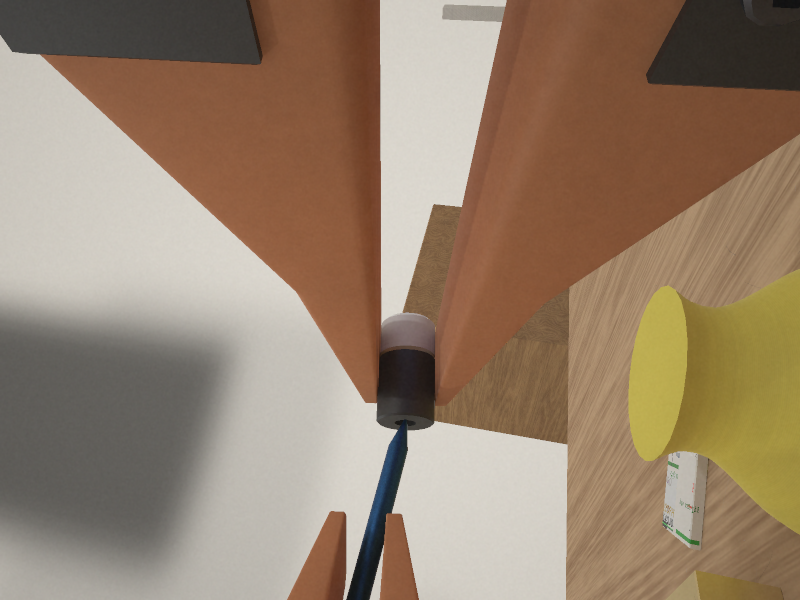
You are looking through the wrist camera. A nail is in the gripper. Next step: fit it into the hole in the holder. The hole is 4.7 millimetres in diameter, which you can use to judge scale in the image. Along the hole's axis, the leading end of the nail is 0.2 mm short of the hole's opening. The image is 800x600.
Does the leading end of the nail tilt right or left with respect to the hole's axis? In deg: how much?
Right, 13.0°

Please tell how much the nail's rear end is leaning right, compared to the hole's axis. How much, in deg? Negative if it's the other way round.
-13.0

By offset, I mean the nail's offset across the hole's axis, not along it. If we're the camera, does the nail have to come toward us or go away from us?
away from us

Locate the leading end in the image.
[405, 419]

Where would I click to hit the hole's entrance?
[405, 423]

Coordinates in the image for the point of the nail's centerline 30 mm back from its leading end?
[364, 575]

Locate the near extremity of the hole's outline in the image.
[405, 420]

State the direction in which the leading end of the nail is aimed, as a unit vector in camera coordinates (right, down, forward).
[0.26, -0.85, 0.47]

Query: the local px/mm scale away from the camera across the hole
1.3

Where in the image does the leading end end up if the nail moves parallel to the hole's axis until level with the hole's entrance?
[405, 418]

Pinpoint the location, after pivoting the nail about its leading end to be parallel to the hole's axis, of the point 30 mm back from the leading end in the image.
[400, 581]
